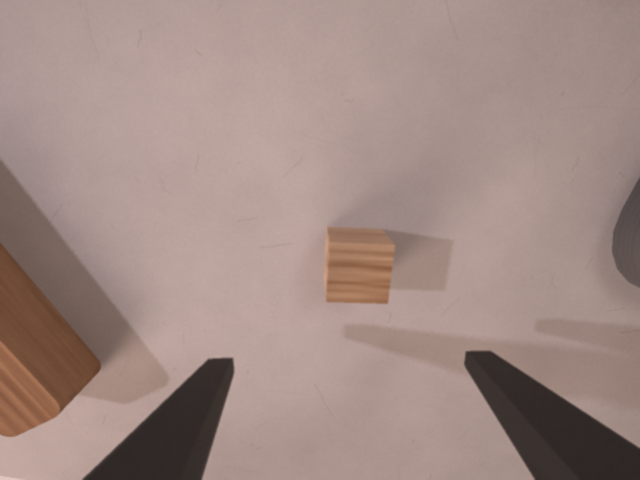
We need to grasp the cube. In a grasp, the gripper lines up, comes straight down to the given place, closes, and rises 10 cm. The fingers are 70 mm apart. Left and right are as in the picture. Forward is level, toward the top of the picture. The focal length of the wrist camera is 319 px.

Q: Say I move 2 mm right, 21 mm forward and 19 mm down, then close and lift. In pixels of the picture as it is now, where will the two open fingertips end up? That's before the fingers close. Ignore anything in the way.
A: (248, 274) and (454, 270)

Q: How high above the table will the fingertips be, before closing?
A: 14 mm

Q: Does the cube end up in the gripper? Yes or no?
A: Yes

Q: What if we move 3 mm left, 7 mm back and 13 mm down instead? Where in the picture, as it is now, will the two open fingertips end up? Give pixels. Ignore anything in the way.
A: (234, 356) and (435, 350)

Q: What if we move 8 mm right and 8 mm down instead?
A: (265, 347) and (478, 341)
